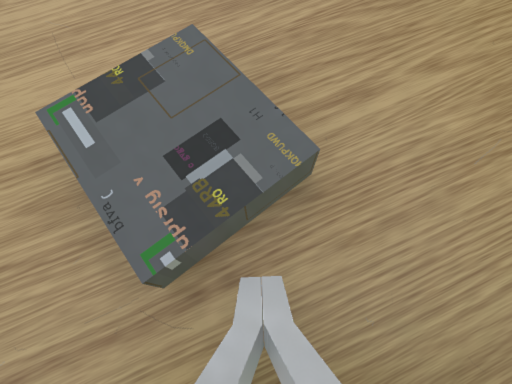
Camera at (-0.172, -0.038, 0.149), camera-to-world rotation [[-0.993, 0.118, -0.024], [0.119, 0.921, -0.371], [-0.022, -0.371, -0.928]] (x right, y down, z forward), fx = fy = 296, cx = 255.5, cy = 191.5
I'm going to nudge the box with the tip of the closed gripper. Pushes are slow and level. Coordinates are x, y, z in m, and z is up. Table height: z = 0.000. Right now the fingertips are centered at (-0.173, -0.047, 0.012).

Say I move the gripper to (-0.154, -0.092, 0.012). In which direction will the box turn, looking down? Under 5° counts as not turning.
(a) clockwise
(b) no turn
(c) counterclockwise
b

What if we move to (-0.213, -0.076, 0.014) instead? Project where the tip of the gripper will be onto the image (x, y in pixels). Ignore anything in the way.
(338, 212)

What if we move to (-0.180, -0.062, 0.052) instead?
(277, 228)

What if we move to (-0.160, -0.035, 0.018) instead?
(234, 322)

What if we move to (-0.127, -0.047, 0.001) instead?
(164, 301)

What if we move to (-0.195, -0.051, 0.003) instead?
(306, 273)
